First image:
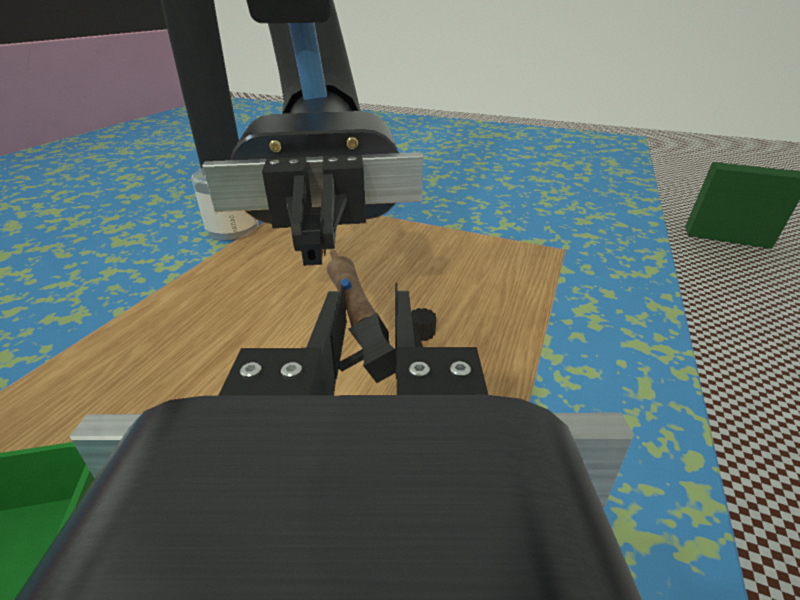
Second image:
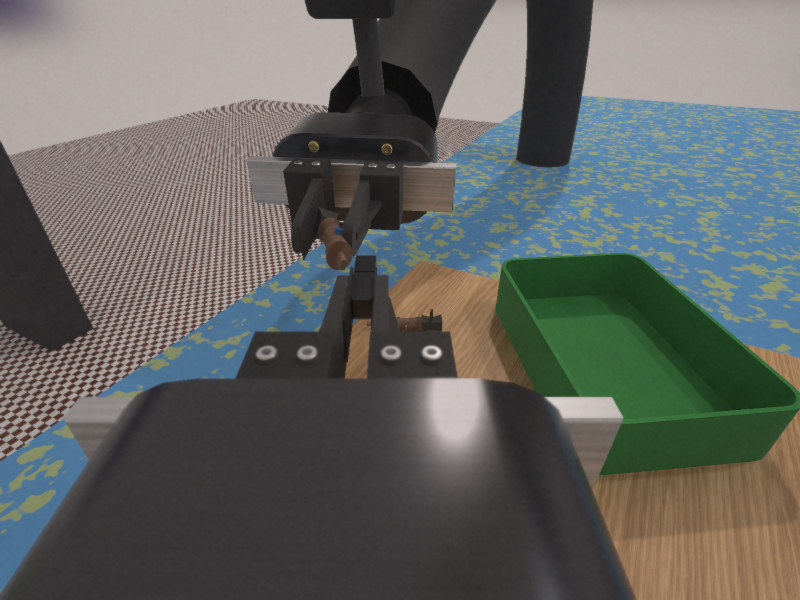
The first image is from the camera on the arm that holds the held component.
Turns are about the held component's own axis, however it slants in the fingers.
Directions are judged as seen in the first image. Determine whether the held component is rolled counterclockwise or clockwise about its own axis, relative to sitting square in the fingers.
Counterclockwise
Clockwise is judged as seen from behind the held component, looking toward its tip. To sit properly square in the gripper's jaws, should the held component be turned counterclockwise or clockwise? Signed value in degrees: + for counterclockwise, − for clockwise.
-20
